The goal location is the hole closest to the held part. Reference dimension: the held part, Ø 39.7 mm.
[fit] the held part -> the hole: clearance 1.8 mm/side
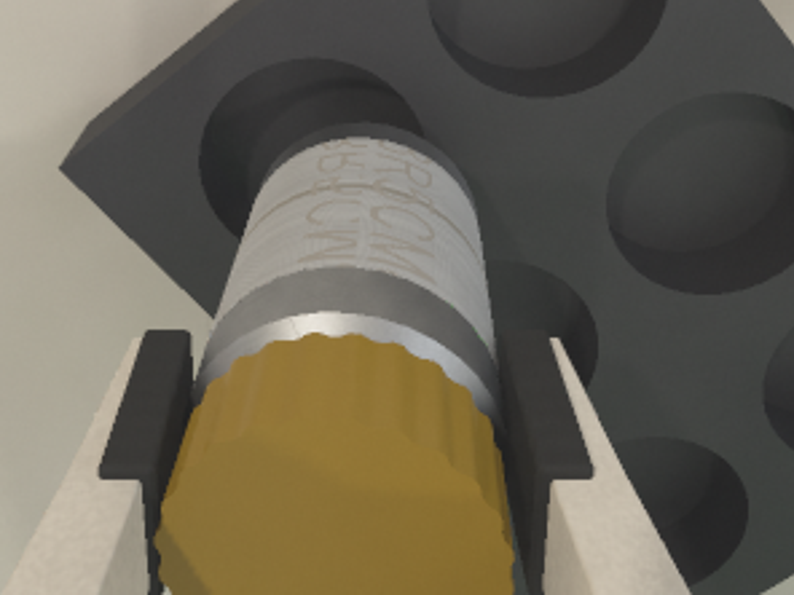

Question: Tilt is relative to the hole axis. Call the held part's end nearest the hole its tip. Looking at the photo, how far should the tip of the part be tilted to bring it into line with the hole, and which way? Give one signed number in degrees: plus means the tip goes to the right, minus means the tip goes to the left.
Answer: -4°

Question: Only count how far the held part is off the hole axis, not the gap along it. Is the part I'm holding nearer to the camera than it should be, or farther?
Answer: It's farther than it should be.

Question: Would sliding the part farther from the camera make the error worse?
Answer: Yes

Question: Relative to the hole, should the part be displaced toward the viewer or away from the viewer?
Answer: Toward the viewer

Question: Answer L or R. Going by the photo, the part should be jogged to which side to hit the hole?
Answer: L
